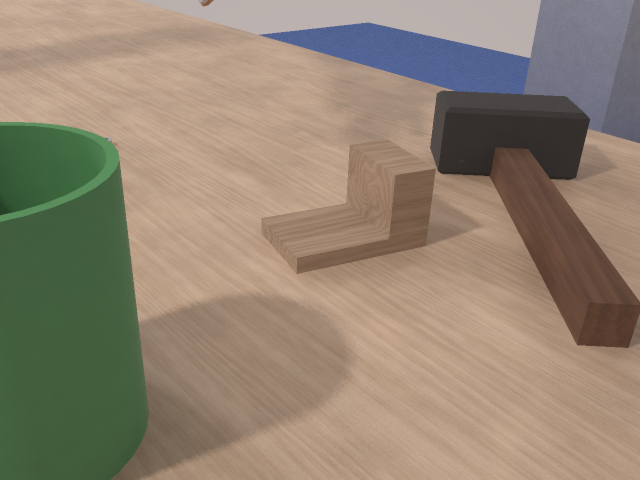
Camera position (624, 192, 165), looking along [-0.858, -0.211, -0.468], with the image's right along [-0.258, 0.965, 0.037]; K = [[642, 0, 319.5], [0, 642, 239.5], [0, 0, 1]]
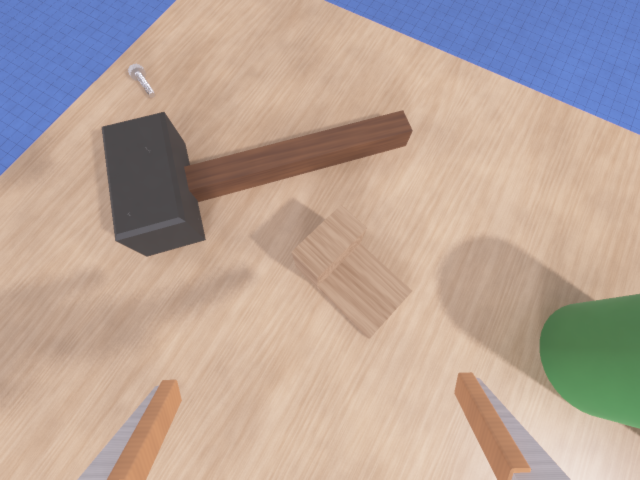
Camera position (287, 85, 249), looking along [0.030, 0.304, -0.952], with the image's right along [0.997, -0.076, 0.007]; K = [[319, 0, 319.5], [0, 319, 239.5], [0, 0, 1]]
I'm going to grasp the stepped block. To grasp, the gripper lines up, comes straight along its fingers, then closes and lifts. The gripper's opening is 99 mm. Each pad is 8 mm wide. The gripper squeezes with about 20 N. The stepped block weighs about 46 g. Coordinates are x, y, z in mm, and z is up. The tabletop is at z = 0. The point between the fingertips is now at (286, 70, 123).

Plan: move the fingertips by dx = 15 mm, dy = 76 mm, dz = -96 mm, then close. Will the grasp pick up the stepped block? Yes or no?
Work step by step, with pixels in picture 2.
Open fingertips: (262, 254) and (400, 251)
Their height above the table: 27 mm
Way in: clear.
The fingers overlap it by 26 mm from their tips.
Width at the pads: 41 mm
Once gripped, the pads press on it about 10° from head-on.
Weight: about 46 g
Center of mass: (339, 261)
The pads can hold that.
Answer: Yes

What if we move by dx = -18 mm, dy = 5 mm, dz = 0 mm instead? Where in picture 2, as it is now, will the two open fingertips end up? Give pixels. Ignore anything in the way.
(131, 378) and (405, 371)
